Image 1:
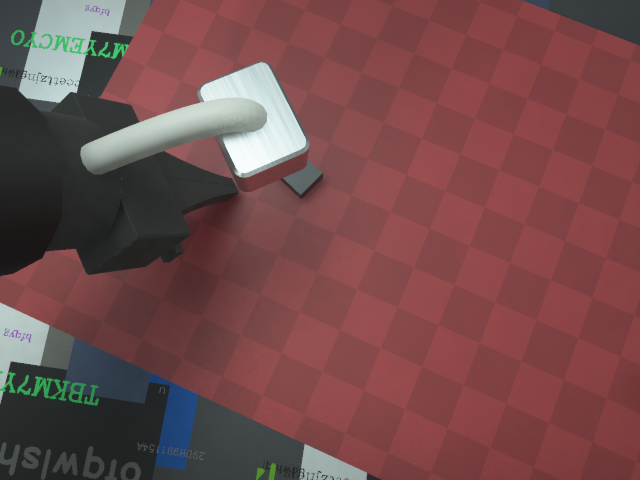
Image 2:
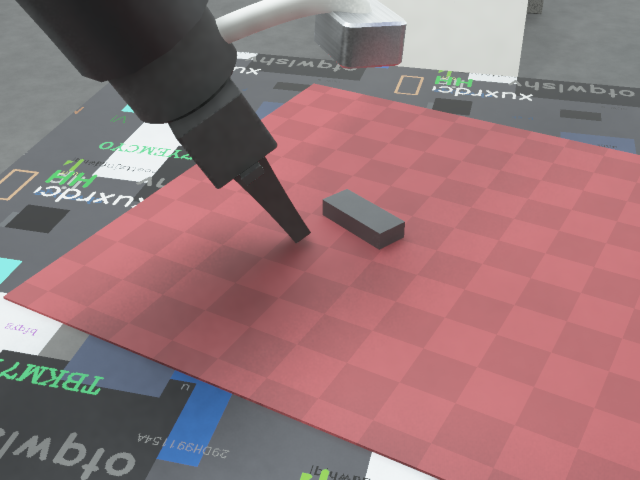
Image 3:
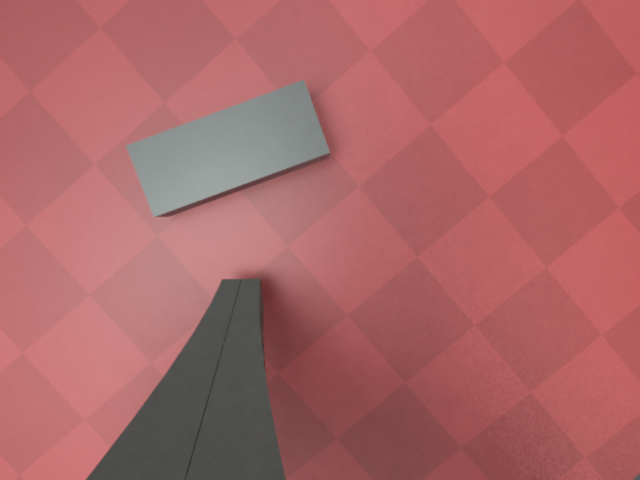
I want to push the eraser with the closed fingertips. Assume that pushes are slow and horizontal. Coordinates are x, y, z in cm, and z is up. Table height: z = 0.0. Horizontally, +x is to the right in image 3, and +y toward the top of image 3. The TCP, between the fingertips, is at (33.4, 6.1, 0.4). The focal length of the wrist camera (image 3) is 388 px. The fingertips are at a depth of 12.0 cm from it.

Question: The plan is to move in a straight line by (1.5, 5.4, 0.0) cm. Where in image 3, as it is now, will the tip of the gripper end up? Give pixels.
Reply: (292, 112)

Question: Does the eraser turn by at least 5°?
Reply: Yes

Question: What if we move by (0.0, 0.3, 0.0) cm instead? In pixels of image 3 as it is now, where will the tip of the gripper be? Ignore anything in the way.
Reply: (244, 282)
